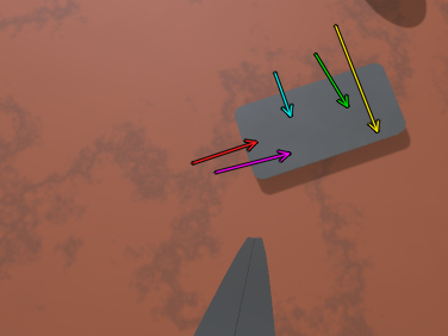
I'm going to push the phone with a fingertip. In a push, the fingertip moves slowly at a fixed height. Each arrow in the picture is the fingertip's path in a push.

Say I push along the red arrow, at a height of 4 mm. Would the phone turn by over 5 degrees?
No.
